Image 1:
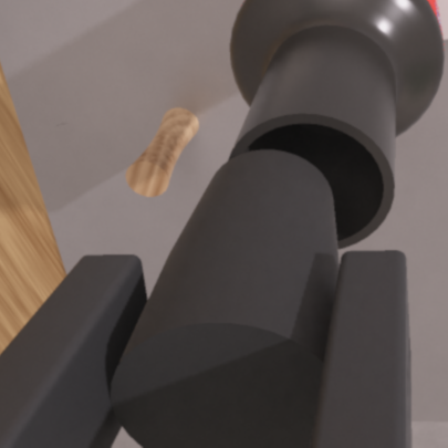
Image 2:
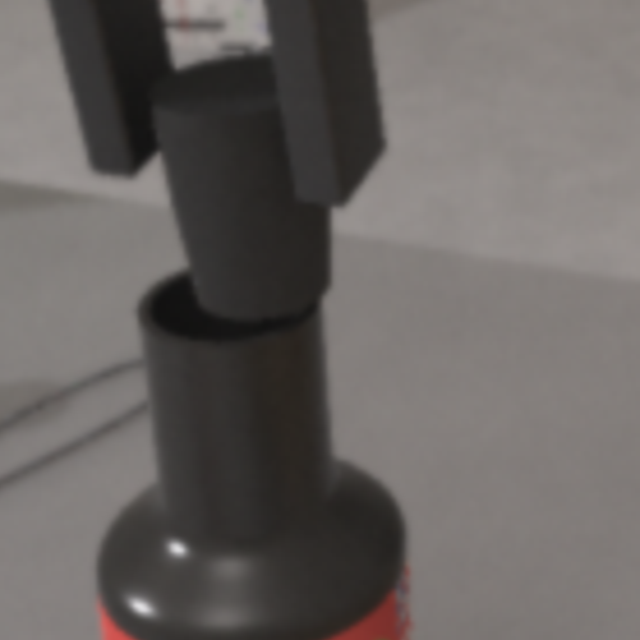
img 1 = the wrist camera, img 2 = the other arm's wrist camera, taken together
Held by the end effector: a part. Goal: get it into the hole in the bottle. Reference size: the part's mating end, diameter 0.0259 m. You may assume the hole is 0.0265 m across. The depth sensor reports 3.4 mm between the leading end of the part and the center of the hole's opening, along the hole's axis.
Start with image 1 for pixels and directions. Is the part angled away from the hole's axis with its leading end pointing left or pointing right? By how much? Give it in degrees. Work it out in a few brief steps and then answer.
Leading end at (270, 201)
30 mm back along its center line: (237, 357)
If it were straight, that would be at (225, 356)
The difference has a component of 12.2 px right
At about 7.79 px/mm, that's 12.2 / 7.79 = 1.6 mm
Its tail end leans asin(1.6 / 30) = 3° that way, so its leading end points left
So: left, 3°
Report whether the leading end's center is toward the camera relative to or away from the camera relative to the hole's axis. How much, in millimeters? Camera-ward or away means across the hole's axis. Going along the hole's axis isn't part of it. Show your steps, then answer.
Image 1: leading end at (270, 201), hole at (309, 186)
Image 2: leading end at (265, 287), hole at (230, 300)
Let g be the gap along the axis, d the offset away from image 1's camera, and s the offset to the right in image 1
s ≈ -6.0 mm
In image 1 it looks 3.8 mm out along the axis: 0.63 g + 0.78 d + 0.03 s = 3.8
In image 2 it looks 1.6 mm out along the axis: 0.87 g + 0.32 d + 0.36 s = 1.6
Solving: g = 3.5 mm, d = 2.3 mm
So: away, 2.3 mm
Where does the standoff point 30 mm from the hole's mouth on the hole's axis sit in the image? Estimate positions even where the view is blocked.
(278, 331)
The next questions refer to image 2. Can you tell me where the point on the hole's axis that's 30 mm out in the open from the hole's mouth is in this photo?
(214, 137)
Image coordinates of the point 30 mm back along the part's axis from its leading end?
(242, 120)
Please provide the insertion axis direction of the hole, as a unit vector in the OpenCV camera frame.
[-0.02, 0.91, 0.41]
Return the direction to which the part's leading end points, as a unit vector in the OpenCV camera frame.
[0.03, 0.92, 0.39]
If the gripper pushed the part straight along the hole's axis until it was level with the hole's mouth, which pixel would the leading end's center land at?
(266, 305)
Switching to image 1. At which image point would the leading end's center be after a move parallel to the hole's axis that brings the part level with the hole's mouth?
(274, 189)
